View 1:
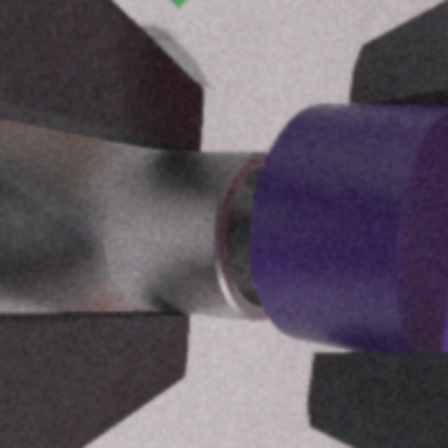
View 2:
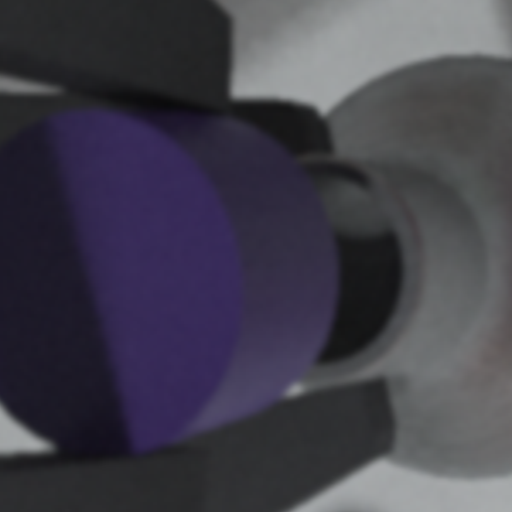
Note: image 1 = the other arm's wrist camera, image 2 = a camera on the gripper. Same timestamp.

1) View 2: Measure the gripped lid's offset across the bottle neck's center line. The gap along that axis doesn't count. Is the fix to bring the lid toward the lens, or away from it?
Toward the lens, 5.8 mm.
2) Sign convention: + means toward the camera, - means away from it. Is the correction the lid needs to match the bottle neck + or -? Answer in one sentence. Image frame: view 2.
The correction is +.
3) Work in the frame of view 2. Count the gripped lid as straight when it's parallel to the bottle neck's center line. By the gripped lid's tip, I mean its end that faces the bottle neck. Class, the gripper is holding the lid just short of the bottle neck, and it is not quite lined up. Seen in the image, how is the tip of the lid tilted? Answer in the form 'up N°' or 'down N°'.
up 4°
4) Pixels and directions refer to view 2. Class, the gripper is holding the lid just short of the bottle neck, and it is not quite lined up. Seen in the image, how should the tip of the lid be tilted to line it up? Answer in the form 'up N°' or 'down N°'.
down 4°
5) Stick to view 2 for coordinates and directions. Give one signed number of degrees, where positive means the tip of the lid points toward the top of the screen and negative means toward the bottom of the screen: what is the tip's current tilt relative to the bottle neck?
4
